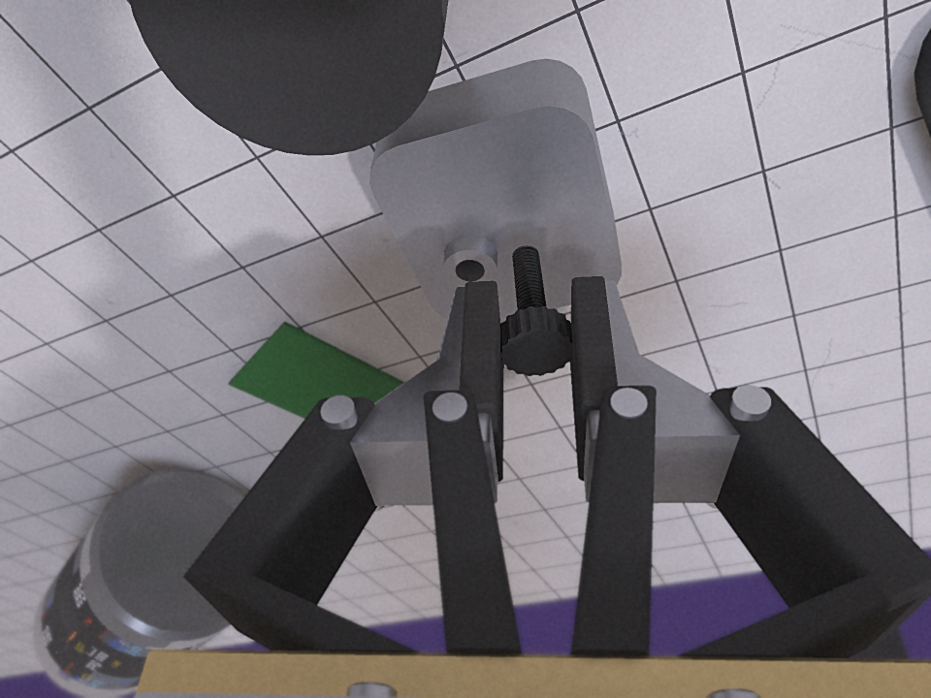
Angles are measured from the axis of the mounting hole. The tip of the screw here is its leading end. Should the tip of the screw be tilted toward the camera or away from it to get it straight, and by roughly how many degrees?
Away from the camera, 2°

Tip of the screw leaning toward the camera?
Yes

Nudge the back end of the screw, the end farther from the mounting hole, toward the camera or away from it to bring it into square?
Toward the camera

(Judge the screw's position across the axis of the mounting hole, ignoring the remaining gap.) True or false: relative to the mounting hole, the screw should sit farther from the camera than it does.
True

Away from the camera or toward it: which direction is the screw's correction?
Away from the camera.

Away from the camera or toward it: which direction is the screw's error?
Toward the camera.

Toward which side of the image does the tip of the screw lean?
Left

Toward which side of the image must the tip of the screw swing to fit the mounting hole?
Right

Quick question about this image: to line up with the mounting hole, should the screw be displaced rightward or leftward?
It should be displaced leftward.
